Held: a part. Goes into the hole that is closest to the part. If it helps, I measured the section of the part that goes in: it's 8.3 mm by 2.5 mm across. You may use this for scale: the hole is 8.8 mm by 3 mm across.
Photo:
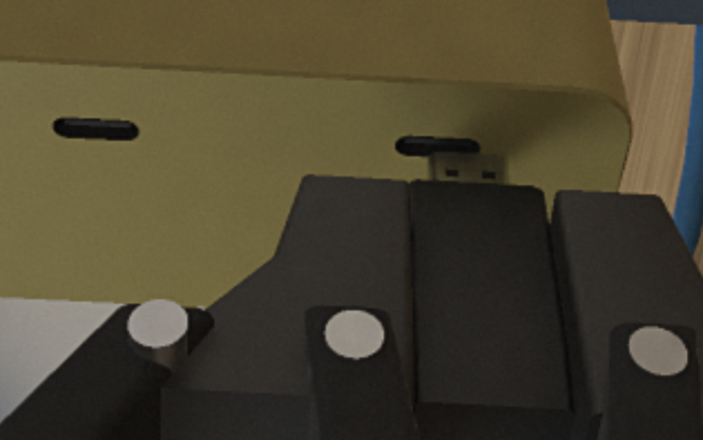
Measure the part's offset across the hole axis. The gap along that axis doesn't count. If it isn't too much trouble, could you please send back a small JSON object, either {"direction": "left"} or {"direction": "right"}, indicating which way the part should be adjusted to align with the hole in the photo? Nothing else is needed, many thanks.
{"direction": "left"}
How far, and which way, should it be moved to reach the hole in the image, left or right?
3 mm left
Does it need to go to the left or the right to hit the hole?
left
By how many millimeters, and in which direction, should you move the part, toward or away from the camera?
2 mm toward the camera
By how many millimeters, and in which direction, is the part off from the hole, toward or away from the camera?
2 mm away from the camera
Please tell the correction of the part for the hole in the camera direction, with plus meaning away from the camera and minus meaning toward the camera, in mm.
-2 mm
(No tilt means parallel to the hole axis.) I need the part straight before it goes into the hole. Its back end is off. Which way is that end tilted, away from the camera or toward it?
Toward the camera.
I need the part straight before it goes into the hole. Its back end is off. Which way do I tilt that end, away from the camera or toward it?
Away from the camera.
